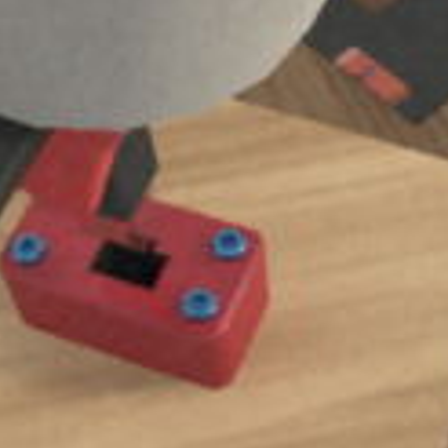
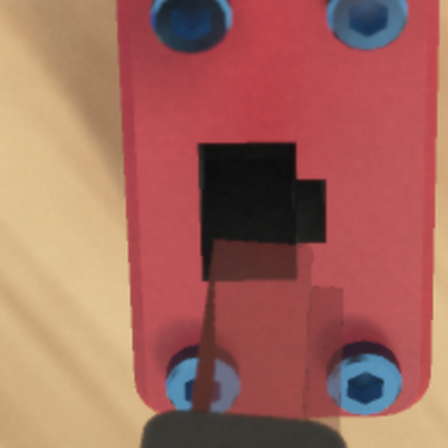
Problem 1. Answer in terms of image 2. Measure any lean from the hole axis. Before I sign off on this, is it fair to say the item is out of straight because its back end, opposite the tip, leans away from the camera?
Yes
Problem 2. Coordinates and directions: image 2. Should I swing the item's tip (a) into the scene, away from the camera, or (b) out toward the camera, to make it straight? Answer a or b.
a
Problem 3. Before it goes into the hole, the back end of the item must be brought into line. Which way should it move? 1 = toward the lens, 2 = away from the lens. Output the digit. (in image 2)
1
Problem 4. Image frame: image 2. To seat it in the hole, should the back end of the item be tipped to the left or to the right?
right
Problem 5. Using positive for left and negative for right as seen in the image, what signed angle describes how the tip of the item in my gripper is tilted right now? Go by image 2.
-6°
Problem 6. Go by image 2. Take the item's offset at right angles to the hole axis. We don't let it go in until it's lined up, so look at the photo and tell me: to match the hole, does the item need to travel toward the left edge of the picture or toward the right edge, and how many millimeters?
Toward the left edge, 0.8 mm
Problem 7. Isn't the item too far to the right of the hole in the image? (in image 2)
Yes
